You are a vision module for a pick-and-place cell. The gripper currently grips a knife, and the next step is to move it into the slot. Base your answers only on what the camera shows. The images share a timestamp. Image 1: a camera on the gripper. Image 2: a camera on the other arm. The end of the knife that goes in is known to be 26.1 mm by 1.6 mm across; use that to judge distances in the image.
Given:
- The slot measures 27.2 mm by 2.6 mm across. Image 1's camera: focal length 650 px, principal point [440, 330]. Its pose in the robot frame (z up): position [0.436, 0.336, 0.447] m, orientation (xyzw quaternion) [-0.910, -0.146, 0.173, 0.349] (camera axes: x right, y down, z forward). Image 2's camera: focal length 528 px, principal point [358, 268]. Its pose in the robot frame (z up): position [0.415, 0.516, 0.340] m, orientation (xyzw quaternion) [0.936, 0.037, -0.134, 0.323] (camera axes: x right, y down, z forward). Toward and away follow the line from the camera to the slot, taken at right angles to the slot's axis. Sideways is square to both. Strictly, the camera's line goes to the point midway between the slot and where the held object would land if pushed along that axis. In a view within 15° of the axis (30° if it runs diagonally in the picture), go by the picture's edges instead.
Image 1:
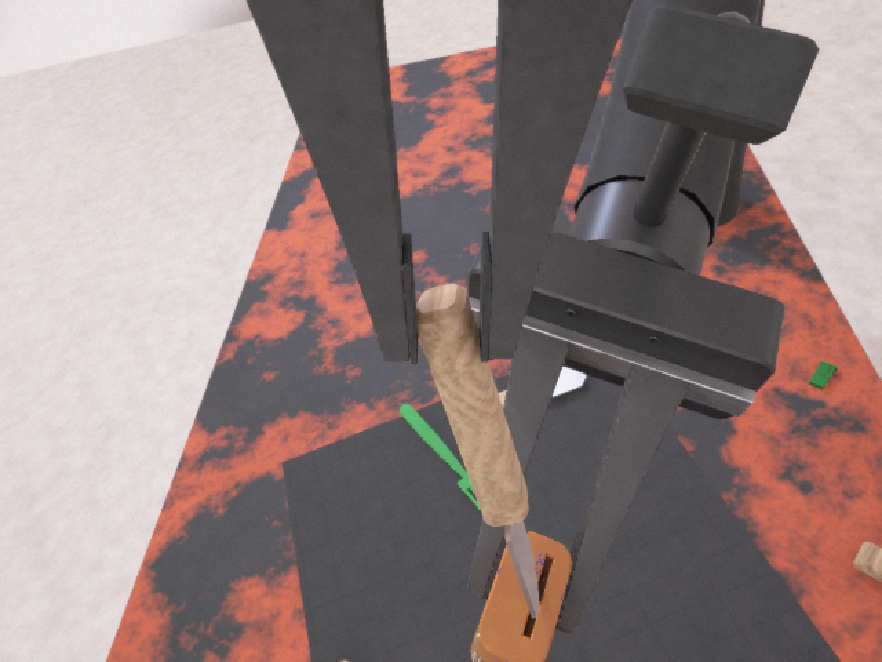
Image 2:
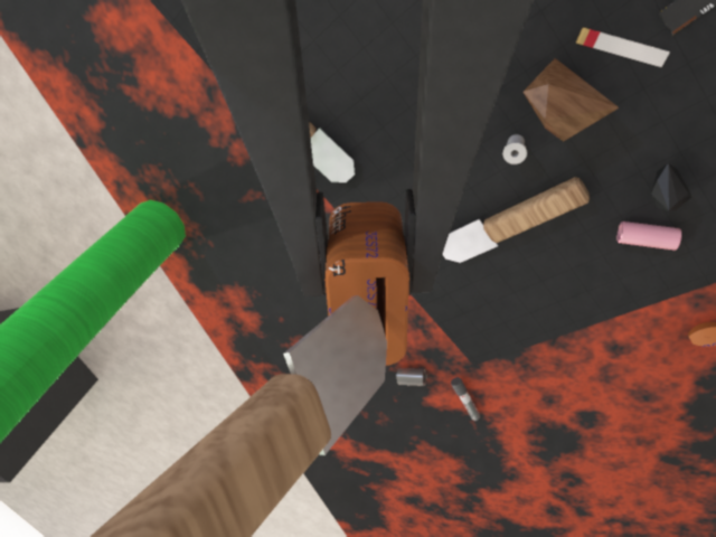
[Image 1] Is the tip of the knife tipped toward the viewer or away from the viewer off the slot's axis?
toward
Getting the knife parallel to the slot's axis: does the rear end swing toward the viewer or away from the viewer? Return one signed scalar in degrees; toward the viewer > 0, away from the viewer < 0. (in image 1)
10
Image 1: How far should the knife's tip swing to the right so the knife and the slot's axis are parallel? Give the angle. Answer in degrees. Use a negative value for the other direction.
-30
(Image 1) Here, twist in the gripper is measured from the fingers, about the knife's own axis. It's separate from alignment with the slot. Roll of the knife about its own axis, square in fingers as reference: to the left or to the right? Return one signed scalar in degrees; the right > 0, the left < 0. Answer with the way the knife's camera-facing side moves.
-5
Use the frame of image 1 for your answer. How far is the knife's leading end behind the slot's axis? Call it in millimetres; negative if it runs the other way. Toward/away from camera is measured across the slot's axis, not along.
-2
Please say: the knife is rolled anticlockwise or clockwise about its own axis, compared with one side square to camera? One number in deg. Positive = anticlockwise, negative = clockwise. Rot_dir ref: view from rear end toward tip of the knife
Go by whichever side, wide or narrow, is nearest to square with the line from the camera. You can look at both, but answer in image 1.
-12
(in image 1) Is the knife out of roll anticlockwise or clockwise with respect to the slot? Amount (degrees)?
anticlockwise, 20 deg
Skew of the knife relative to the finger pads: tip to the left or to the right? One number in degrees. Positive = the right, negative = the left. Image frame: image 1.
15
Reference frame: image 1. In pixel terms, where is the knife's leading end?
[537, 599]
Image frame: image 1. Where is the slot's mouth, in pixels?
[538, 595]
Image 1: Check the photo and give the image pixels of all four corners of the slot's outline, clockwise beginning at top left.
[546, 555], [553, 558], [530, 637], [522, 634]
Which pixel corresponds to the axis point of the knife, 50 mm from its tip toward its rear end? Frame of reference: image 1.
[499, 484]
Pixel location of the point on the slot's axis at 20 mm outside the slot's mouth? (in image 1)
[549, 575]
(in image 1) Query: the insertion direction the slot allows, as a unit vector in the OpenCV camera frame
[-0.05, 0.62, 0.79]
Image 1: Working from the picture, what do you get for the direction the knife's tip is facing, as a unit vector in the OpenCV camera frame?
[0.29, 0.85, 0.44]
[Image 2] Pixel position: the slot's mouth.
[381, 315]
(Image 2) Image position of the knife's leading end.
[381, 326]
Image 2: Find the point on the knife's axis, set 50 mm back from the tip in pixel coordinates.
[280, 430]
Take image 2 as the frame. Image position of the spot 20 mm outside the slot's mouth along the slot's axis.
[384, 368]
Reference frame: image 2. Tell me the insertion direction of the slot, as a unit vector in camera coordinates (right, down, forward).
[0.00, -0.62, 0.79]
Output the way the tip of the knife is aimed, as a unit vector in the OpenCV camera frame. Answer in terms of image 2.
[0.46, -0.34, 0.82]
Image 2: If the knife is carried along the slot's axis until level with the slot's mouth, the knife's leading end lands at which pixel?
[381, 321]
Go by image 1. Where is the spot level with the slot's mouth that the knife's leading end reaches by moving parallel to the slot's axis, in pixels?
[536, 601]
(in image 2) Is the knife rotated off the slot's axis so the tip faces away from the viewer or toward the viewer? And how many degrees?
away, 17 deg
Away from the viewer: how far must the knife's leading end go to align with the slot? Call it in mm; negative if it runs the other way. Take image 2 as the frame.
-2
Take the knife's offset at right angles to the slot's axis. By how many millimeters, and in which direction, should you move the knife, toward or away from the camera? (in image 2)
2 mm toward the camera
